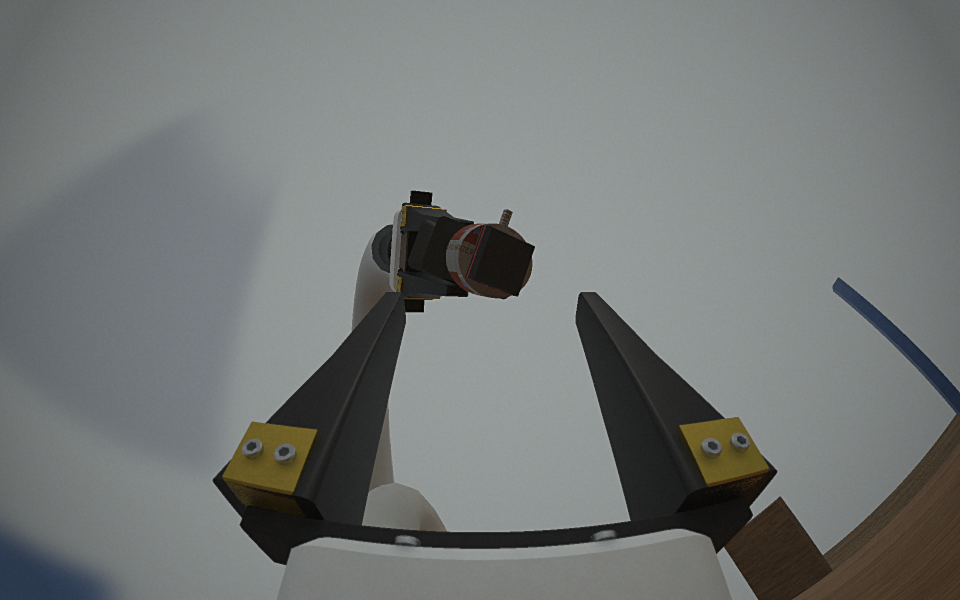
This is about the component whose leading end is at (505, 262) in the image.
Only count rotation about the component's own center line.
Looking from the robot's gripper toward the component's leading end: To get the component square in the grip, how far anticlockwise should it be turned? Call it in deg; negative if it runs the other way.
-17
